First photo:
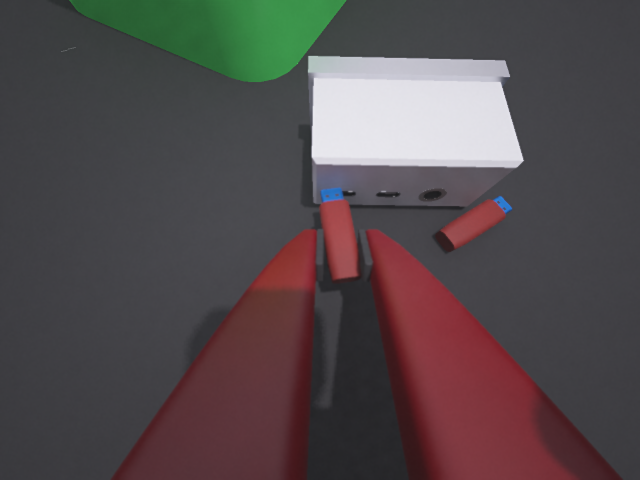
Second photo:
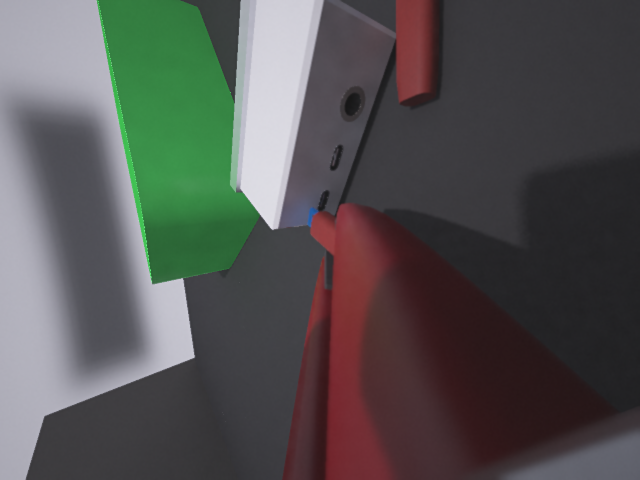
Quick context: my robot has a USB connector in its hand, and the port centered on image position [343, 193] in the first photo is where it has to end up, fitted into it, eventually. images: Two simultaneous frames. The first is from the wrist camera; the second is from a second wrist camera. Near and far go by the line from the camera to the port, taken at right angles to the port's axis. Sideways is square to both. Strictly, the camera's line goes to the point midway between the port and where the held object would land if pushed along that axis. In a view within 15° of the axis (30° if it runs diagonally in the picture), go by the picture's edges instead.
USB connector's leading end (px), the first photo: (330, 190)
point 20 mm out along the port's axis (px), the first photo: (344, 239)
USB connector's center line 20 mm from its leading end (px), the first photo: (339, 237)
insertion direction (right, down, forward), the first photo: [0.01, -0.95, 0.31]
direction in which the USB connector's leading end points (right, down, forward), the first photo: [-0.13, -0.92, 0.36]
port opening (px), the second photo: (323, 201)
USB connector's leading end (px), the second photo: (310, 216)
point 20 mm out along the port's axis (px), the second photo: (353, 227)
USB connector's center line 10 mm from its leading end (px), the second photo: (324, 227)
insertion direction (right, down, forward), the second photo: [-0.55, -0.60, 0.58]
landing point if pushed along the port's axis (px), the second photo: (308, 213)
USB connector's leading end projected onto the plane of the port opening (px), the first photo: (330, 185)

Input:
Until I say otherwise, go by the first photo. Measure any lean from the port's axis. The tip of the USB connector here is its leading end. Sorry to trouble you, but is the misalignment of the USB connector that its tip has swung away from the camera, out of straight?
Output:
Yes

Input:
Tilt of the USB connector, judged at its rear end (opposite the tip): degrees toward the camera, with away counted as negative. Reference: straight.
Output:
3°

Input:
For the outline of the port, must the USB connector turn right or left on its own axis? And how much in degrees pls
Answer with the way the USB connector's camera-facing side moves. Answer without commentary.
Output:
2° right

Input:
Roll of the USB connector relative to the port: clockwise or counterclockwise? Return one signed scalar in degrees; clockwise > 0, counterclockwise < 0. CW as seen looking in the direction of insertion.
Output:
-2

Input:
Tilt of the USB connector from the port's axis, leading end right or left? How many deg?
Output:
8° left

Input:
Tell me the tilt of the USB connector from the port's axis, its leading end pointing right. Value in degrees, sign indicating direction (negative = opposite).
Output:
-8

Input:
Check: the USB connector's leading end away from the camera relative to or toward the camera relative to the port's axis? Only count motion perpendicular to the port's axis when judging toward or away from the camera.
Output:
toward

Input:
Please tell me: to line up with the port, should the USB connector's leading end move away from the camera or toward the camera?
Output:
away

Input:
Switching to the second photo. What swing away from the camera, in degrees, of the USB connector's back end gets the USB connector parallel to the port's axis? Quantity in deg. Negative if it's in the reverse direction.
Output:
8

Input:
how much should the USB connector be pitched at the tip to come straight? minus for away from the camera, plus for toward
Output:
+8°
